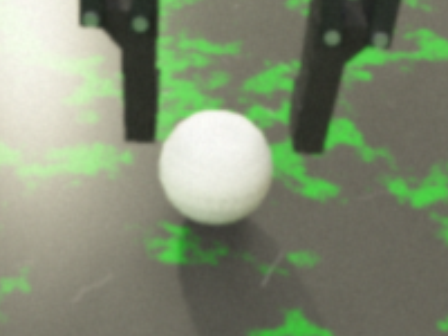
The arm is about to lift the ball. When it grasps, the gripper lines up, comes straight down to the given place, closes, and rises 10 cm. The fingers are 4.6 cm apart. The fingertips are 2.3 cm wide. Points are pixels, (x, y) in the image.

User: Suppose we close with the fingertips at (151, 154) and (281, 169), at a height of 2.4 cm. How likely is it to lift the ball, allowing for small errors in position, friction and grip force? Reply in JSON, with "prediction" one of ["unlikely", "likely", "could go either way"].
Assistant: {"prediction": "could go either way"}
